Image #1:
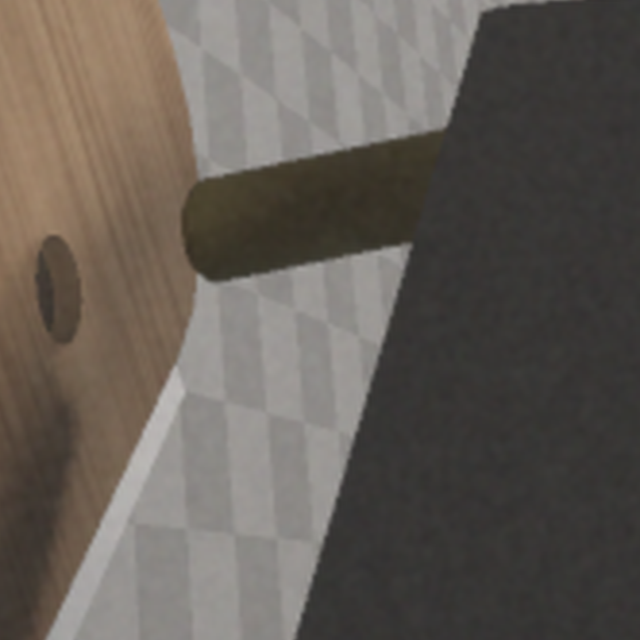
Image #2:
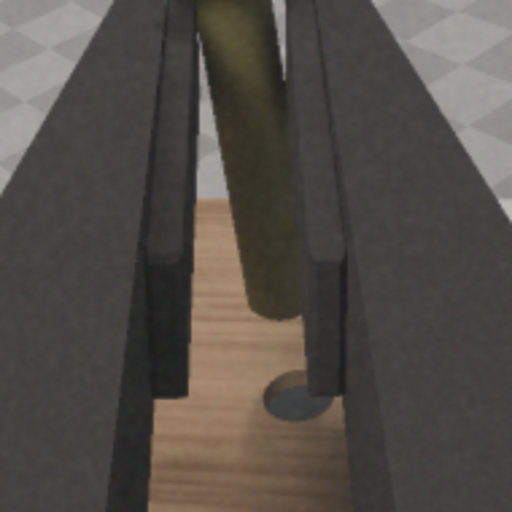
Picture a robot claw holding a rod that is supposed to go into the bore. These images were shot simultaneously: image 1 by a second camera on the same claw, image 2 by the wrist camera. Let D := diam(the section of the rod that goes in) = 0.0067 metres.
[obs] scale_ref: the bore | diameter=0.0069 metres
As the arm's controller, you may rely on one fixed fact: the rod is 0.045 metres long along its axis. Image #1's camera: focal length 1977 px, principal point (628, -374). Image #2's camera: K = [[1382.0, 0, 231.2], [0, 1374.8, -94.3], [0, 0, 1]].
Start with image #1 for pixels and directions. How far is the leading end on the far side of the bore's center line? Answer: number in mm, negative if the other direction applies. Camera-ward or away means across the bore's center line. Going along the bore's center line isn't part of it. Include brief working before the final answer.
Image #1: leading end at (195, 233), bore at (59, 289)
Image #2: leading end at (283, 303), bore at (299, 394)
Let g be the gap along the axis, d the offset away from image #1's camera, and s the offset downward in image #1
s ≈ -1.6 mm
In image #1 it looks 8.8 mm out along the axis: 0.92 g + 0.4 d = 8.8
In image #2 it looks 0.1 mm across the axis (right is positive): 0.68 d + 0.74 s = 0.1
Solving: g = 8.7 mm, d = 1.9 mm
Answer: 1.9
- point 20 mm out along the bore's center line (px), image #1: (356, 225)
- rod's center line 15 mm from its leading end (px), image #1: (416, 187)
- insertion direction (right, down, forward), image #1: [-0.97, 0.23, 0.08]
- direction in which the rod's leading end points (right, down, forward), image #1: [-0.97, 0.22, 0.08]
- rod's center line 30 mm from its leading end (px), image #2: (236, 21)
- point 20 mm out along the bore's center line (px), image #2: (267, 220)
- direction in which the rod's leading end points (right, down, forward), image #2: [0.15, 0.91, 0.38]
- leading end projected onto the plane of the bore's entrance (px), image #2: (297, 376)
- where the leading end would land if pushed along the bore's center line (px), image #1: (68, 261)
